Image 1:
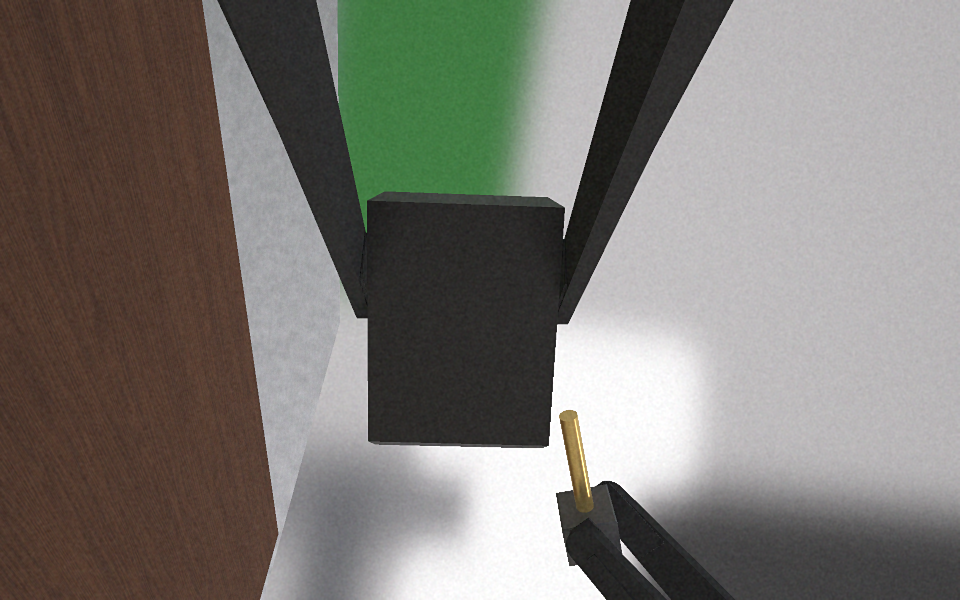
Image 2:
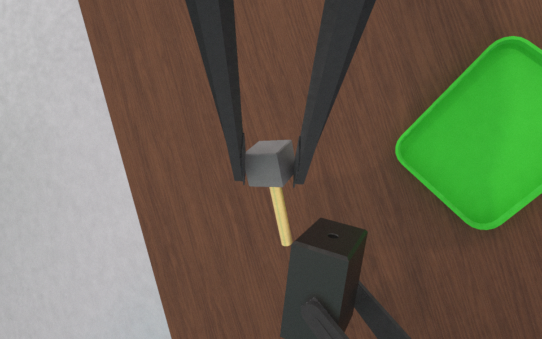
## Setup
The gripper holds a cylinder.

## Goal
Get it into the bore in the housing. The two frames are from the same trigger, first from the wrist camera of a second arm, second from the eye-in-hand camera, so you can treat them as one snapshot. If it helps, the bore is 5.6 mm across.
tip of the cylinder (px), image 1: (568,415)
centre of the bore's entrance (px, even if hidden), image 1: (463,424)
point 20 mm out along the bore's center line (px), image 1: (461,494)
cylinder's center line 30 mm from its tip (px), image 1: (583,495)
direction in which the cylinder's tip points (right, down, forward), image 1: [-0.21, -0.88, -0.42]
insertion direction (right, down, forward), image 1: [0.04, -0.97, -0.23]
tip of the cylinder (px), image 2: (287,242)
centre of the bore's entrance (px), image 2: (333,235)
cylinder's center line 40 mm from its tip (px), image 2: (271,166)
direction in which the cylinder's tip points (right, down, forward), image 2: [0.19, 0.91, 0.37]
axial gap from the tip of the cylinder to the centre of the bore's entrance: 3 mm
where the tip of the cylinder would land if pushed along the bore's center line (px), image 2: (286,248)
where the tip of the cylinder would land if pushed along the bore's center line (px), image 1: (568,405)
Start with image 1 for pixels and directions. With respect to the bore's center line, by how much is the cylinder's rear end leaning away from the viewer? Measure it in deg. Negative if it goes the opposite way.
13
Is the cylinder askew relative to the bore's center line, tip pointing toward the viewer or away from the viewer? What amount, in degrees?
toward, 13°
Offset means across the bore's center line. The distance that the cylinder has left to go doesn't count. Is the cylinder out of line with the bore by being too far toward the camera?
No
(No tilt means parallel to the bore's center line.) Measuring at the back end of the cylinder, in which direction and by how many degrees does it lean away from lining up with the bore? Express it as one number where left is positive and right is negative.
-13°
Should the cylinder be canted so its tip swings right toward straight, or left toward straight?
Right
